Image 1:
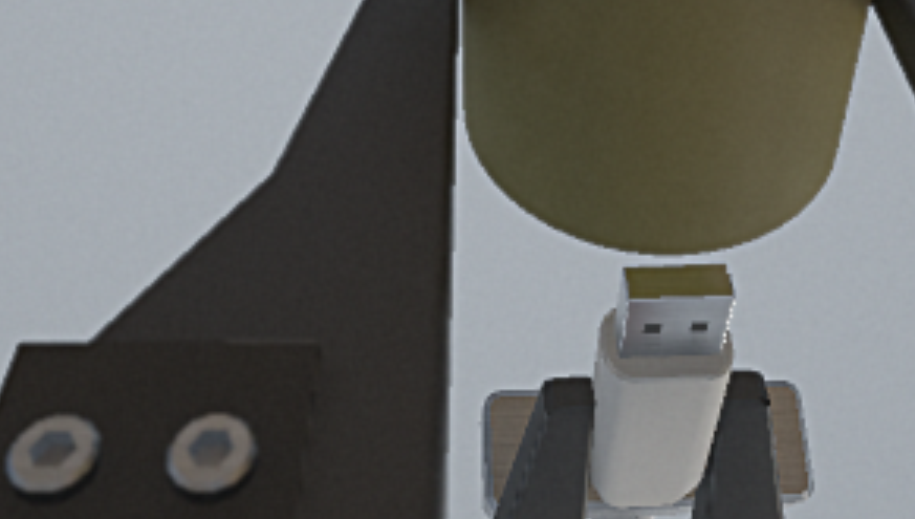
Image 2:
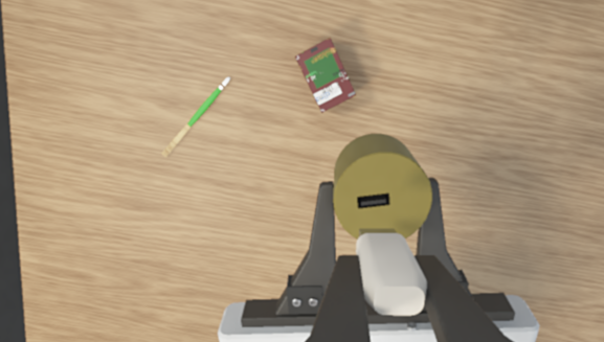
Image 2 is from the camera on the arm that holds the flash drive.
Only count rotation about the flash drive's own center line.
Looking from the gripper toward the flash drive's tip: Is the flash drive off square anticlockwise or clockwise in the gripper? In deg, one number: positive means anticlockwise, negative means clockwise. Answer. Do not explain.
0
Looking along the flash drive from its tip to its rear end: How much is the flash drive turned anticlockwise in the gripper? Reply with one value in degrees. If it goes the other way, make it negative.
0
